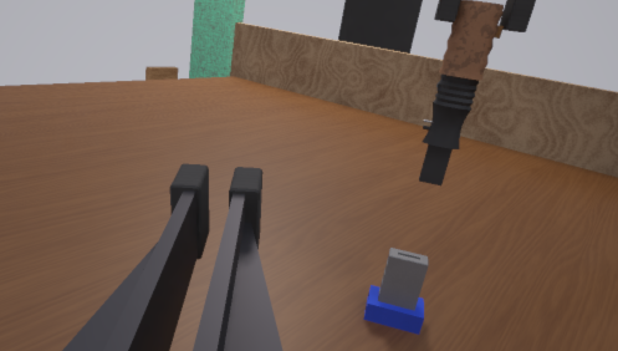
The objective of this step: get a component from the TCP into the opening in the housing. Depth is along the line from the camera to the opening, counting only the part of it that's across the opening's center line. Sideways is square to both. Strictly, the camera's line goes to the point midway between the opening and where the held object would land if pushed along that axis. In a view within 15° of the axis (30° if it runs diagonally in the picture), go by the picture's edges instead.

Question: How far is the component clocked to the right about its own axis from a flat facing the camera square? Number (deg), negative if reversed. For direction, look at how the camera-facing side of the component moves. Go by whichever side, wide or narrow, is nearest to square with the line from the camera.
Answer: +6

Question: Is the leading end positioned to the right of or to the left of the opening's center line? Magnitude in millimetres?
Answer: 0.0 mm

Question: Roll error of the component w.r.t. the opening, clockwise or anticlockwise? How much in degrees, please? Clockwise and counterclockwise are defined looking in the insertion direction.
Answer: 0 degrees

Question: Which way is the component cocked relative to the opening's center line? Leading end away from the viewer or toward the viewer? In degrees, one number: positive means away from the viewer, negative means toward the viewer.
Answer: 0
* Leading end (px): (429, 182)
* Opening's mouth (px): (409, 255)
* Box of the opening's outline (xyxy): [398, 252, 420, 259]
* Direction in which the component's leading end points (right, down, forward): [-0.13, 0.91, 0.39]
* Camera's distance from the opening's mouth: 27.1 cm
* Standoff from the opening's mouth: 41.0 mm
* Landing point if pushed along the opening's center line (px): (409, 255)
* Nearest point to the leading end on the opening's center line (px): (429, 182)
